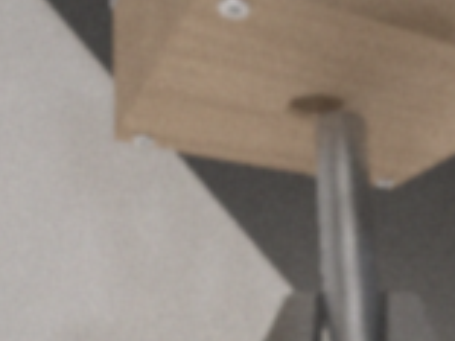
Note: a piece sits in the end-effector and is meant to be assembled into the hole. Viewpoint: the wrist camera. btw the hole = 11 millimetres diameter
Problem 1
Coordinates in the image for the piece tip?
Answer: (340, 119)
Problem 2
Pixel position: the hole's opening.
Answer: (318, 108)
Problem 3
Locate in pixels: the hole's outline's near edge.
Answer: (317, 96)
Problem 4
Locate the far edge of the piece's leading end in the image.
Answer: (339, 128)
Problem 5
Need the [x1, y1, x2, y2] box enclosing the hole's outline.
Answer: [291, 96, 344, 119]
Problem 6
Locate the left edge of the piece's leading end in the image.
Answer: (317, 120)
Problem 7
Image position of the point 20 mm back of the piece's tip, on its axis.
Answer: (346, 216)
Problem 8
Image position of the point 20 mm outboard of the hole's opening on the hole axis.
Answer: (320, 203)
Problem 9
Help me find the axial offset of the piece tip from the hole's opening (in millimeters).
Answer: 3.9 mm
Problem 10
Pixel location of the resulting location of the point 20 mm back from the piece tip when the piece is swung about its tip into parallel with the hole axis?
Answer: (342, 216)
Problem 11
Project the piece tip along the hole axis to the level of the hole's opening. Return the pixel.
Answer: (339, 100)
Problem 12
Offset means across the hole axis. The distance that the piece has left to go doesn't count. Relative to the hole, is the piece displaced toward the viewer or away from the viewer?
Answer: Toward the viewer
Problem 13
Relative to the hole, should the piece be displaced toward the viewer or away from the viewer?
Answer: Away from the viewer
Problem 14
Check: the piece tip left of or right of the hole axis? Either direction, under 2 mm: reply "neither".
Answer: right
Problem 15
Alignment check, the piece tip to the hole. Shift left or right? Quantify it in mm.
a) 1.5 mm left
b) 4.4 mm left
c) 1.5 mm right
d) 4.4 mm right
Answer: b
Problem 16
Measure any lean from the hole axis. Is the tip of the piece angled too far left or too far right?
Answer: Too far left
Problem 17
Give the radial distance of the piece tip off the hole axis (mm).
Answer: 5.6 mm
